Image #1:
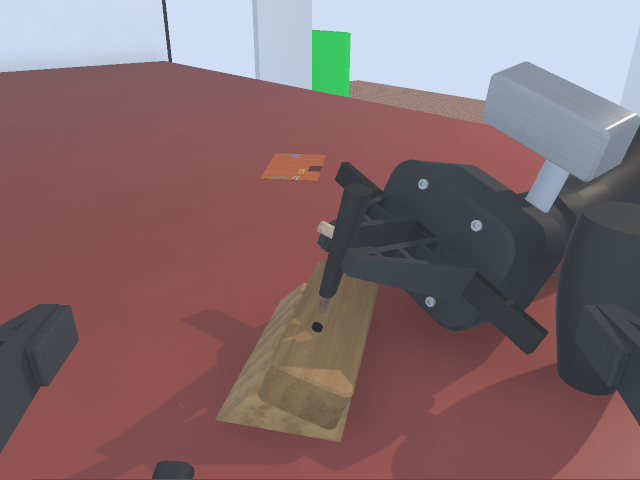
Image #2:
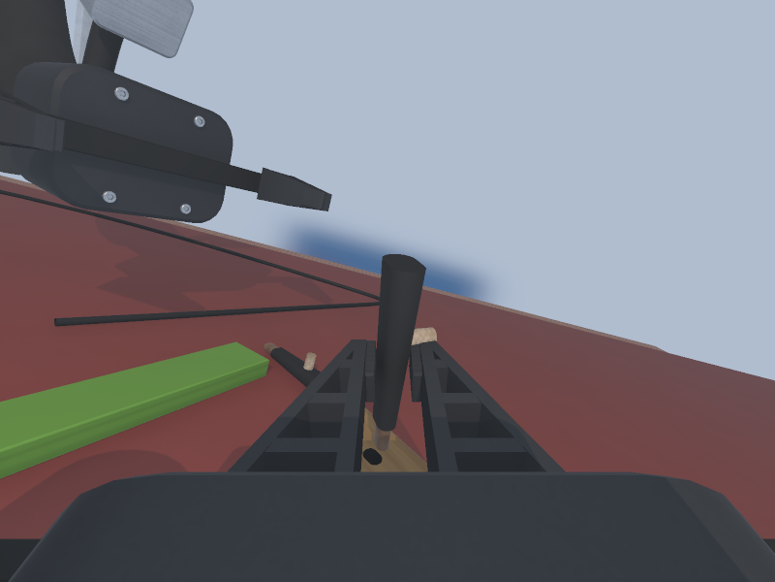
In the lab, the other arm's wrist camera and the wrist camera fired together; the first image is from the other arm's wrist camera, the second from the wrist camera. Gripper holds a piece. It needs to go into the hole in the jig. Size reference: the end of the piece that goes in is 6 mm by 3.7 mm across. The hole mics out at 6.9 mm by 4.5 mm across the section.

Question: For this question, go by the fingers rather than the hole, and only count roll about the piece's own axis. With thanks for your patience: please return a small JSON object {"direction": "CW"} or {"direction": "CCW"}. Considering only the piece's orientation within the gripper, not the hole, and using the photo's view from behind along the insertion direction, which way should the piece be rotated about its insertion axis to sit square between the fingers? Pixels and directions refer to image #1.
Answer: {"direction": "CW"}
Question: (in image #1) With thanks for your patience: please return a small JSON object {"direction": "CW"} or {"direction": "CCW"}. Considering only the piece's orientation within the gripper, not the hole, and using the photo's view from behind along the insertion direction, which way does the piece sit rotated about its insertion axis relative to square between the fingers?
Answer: {"direction": "CCW"}
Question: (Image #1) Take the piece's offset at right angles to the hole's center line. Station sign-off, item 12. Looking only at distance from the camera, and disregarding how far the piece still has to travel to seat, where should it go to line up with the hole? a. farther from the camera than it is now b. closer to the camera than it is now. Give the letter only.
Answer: b
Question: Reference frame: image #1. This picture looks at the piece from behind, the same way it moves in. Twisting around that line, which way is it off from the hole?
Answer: Clockwise.
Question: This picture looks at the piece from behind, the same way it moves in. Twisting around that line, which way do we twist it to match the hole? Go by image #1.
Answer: Counterclockwise.
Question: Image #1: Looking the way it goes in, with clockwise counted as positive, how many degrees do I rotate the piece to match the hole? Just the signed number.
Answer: -21
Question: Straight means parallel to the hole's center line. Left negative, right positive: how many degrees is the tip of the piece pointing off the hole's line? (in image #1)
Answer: 5°
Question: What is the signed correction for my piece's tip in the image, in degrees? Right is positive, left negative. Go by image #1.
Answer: -5°
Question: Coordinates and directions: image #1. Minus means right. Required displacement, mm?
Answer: -0.9 mm
